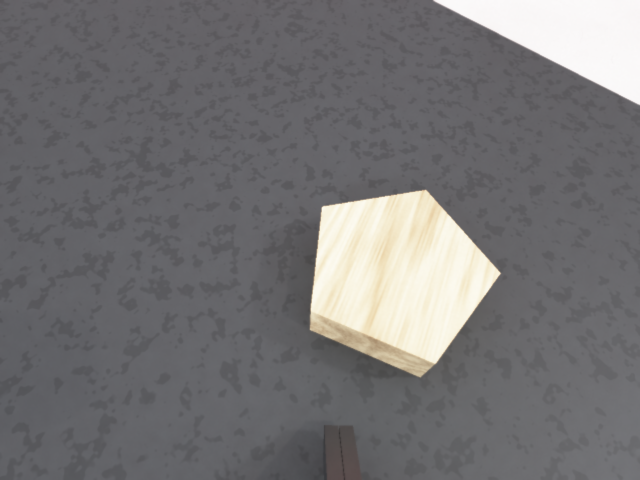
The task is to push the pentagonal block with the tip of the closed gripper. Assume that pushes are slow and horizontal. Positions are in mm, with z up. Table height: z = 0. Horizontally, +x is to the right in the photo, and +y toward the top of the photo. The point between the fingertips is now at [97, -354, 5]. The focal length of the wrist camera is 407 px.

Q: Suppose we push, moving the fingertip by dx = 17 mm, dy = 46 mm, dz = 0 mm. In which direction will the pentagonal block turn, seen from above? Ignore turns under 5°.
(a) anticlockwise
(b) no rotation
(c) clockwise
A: b

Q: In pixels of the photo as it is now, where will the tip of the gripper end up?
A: [383, 295]

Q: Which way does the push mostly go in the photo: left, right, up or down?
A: up

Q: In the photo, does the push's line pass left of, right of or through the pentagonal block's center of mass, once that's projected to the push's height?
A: Through it
